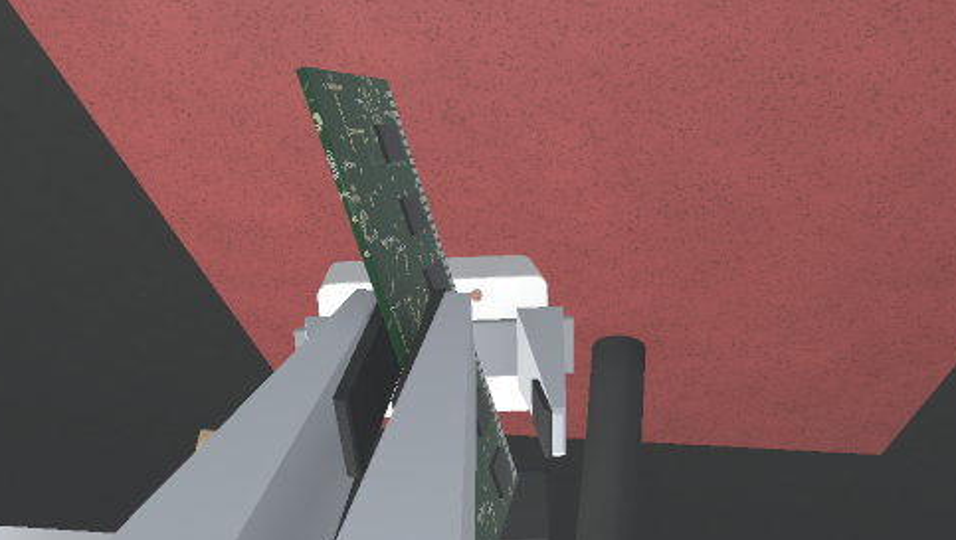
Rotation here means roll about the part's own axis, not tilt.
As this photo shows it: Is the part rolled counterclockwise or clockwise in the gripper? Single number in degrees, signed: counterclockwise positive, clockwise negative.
18

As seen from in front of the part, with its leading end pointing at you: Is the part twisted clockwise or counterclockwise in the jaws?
clockwise

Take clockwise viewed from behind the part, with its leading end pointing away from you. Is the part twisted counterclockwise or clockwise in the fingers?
counterclockwise
